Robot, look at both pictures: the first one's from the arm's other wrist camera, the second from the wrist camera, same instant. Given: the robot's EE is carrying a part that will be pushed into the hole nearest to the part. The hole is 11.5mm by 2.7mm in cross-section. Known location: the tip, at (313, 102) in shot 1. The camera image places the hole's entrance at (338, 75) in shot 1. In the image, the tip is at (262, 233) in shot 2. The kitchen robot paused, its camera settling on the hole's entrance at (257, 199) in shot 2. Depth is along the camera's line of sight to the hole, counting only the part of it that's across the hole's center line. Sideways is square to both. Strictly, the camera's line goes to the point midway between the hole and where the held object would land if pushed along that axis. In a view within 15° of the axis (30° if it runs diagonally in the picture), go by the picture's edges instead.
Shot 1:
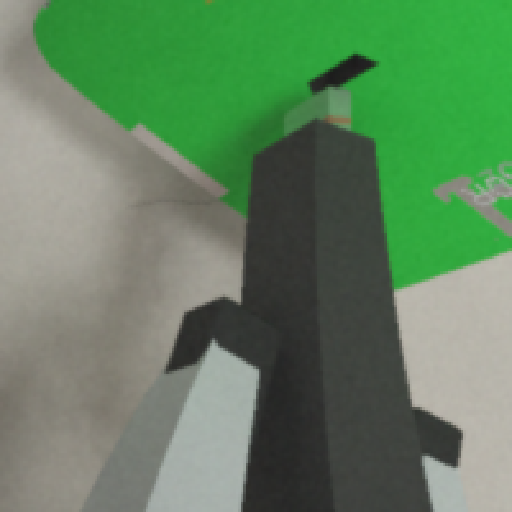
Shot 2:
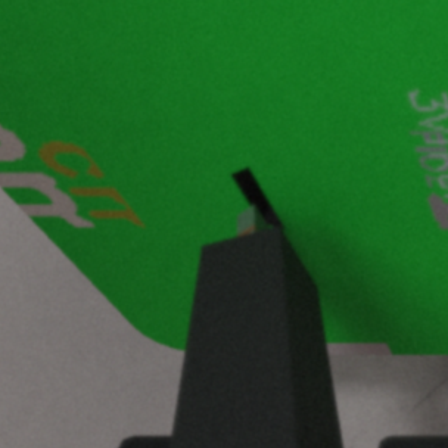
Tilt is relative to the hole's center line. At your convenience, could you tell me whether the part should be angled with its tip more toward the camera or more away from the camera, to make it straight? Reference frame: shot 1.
Away
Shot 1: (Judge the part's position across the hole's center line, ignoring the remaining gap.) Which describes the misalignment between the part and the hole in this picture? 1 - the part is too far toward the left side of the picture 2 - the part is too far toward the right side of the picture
1
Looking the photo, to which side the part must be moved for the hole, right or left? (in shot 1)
Right
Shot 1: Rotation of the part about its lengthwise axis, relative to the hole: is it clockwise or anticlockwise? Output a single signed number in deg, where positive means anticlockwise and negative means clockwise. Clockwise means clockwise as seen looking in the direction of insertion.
0
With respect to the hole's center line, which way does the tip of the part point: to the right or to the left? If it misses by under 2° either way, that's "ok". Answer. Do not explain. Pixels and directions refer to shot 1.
Left
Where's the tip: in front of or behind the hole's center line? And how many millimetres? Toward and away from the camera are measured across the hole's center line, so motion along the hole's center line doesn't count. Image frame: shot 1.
3.2 mm behind
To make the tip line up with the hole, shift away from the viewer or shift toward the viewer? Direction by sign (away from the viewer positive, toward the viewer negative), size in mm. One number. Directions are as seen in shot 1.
-3.2
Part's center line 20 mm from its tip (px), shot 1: (313, 275)
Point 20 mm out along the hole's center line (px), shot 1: (284, 221)
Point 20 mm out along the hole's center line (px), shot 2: (187, 342)
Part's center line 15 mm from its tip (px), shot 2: (264, 332)
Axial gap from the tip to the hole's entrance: 2.4 mm
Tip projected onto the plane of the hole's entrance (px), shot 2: (269, 218)
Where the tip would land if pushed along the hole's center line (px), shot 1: (320, 87)
